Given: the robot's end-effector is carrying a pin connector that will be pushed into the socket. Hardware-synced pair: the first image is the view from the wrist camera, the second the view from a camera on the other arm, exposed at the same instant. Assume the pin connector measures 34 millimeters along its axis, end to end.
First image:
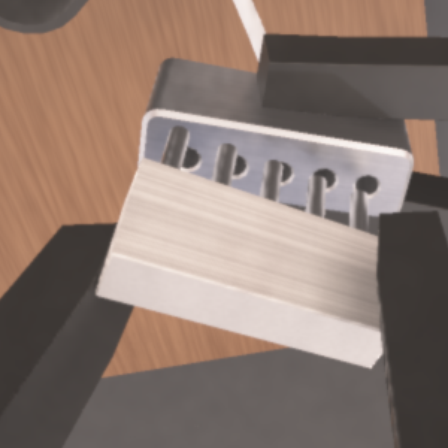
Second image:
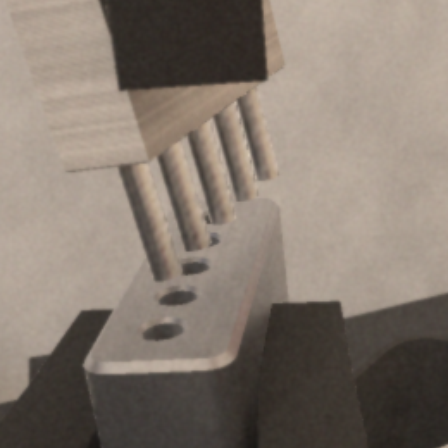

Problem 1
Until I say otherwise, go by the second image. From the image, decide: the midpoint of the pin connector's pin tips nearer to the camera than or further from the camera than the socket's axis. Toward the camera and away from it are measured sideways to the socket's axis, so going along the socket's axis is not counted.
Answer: further

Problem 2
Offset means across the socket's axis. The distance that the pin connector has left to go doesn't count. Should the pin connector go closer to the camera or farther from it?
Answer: Closer

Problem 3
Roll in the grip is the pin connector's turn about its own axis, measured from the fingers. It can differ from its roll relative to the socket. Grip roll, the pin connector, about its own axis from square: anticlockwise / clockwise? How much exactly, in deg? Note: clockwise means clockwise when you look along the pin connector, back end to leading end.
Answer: clockwise, 29°

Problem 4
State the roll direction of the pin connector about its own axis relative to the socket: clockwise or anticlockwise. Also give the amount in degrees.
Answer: clockwise, 12°

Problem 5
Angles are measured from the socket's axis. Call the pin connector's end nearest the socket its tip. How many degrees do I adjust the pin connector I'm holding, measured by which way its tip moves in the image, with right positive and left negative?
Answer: -8°

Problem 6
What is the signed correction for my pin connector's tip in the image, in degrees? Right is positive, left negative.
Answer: -8°

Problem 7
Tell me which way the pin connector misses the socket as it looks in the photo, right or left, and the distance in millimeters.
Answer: Right, 5 millimeters

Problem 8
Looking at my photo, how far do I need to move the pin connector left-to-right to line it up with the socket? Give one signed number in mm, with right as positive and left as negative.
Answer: -5 mm

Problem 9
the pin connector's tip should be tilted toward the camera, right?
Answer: no
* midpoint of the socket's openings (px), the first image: (279, 173)
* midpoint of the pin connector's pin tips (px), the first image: (273, 166)
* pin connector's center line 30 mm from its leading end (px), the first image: (255, 298)
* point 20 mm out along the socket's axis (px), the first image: (277, 239)
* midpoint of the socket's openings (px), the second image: (190, 265)
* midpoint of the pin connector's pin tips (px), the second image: (224, 220)
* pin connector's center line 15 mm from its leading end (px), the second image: (189, 98)
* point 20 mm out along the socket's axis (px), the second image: (166, 104)
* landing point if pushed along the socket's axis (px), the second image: (229, 259)
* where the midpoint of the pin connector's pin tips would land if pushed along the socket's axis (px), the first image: (274, 151)
